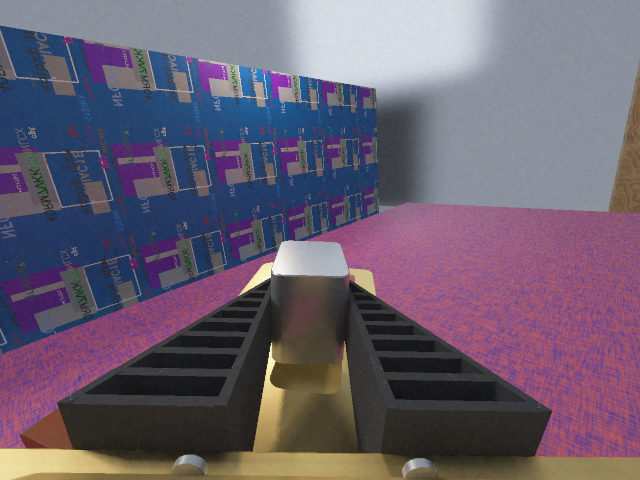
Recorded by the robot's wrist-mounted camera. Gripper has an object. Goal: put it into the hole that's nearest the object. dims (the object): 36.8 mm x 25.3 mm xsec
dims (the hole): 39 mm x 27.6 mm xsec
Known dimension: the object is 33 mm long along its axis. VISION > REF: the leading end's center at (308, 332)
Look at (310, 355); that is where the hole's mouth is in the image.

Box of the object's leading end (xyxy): [269, 307, 344, 365]
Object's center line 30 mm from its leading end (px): (310, 262)
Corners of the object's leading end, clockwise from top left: (281, 307), (336, 309), (344, 365), (269, 363)
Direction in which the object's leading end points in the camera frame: [-0.03, 0.96, 0.29]
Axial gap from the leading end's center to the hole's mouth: 14.5 mm
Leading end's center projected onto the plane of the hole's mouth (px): (307, 362)
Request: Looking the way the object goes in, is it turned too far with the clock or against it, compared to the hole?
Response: Against it
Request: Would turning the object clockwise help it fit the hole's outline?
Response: Yes.
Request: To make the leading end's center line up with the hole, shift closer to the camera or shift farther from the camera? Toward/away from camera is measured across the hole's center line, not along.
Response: Farther
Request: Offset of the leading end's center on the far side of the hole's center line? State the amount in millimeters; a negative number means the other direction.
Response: -4.4
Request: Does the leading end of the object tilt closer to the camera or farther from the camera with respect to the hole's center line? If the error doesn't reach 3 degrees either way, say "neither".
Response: neither
